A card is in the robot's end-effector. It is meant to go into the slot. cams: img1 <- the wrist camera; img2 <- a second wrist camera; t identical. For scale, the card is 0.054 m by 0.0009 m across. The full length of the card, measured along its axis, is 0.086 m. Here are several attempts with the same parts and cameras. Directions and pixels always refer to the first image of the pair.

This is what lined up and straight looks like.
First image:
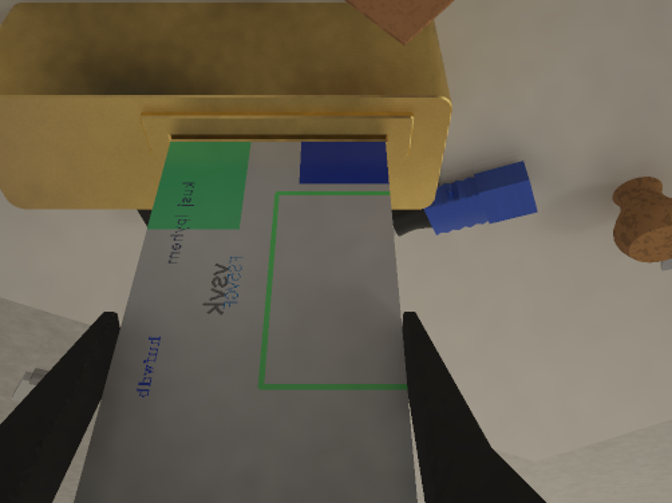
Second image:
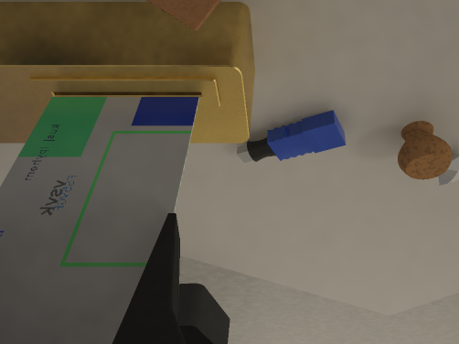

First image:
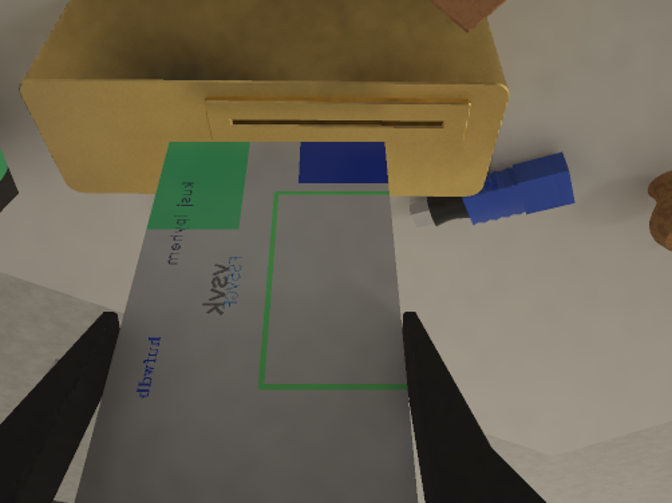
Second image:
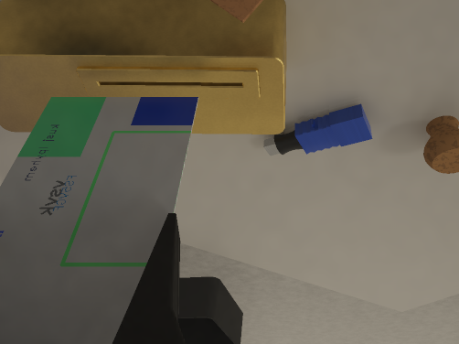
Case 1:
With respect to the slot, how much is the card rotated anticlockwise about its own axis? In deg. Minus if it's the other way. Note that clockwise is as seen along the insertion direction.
0
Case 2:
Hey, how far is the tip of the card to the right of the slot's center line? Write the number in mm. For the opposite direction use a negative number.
-15.0
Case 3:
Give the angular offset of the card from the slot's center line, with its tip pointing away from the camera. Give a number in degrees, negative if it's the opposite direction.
0
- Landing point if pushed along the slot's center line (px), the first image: (279, 123)
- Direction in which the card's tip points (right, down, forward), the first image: [0.00, -0.74, 0.67]
